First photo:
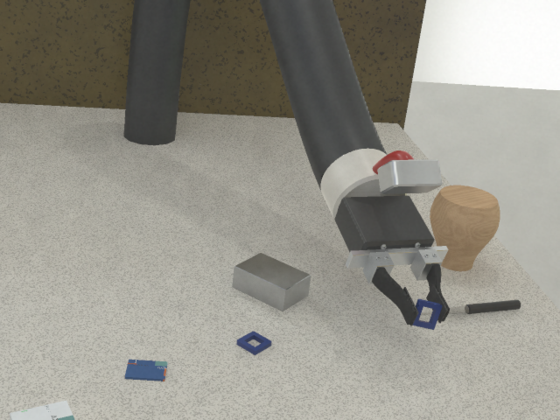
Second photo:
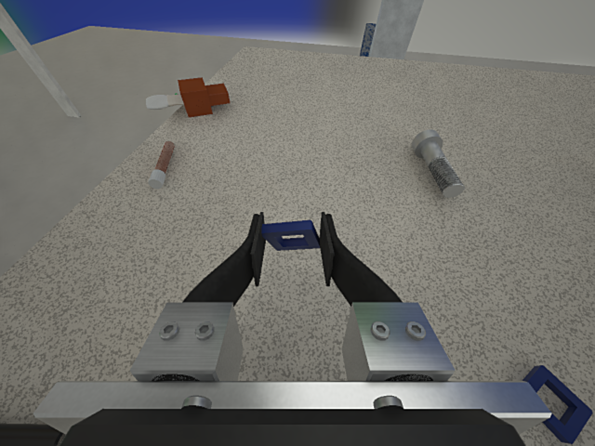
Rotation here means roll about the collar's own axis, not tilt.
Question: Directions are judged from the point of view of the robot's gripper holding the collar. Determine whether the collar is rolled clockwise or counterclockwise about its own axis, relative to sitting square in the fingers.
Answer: counterclockwise

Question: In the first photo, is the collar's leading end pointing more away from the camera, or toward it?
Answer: toward
